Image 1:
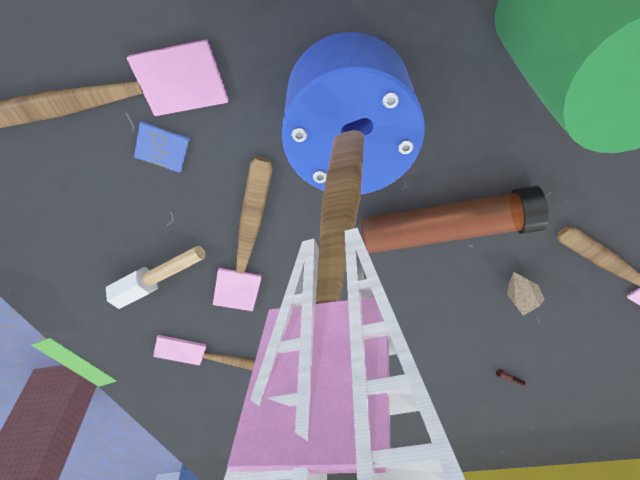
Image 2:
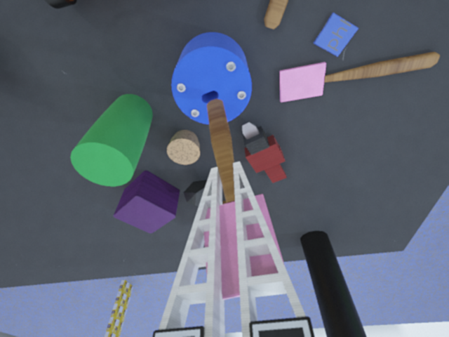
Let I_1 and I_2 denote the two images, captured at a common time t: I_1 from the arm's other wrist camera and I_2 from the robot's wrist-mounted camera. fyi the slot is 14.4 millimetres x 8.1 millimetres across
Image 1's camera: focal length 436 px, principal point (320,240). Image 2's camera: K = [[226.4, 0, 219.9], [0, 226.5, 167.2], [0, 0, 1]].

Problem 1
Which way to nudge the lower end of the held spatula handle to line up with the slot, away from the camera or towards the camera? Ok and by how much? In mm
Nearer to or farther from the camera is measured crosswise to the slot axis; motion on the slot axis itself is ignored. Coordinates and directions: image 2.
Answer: 0.4 mm towards
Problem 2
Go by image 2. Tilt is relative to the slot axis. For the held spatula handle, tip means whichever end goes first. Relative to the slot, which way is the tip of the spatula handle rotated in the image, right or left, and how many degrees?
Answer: Left, 7 degrees
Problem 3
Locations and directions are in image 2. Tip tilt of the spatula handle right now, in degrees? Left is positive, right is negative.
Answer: +7°
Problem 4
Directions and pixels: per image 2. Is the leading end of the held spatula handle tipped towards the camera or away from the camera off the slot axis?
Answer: Towards
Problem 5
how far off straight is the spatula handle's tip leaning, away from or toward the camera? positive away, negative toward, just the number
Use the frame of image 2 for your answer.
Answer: -3°
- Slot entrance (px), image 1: (357,129)
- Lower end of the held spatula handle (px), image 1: (349,135)
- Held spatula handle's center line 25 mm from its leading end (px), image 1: (345,165)
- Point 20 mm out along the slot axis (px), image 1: (360,154)
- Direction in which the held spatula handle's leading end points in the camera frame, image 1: [0.11, -0.63, 0.77]
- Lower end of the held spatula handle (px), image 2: (214,101)
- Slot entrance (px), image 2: (210,97)
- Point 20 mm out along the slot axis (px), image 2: (209,109)
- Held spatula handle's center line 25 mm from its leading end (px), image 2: (217,120)
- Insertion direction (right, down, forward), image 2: [0.00, -0.68, 0.74]
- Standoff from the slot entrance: 6.8 mm
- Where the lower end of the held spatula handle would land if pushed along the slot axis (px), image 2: (214,97)
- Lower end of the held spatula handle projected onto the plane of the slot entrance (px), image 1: (348,127)
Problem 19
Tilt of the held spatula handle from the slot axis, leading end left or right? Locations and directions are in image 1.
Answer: Right
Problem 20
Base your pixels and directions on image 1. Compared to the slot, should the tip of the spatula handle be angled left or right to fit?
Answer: Left.
